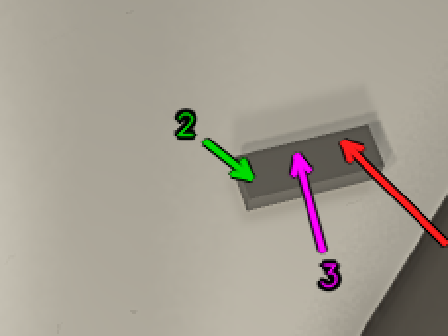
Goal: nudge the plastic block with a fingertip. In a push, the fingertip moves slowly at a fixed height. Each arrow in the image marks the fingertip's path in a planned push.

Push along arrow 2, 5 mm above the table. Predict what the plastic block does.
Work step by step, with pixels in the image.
The push goes from (206, 142) to (250, 177).
In the image, it goes mostly right.
The center of mass is at (307, 167).
The push's line passes below the center of mass.
Pushing right, below the center of mass, turns it counterclockwise.
Answer: It slides, and turns counterclockwise by about 20° (seen from above).
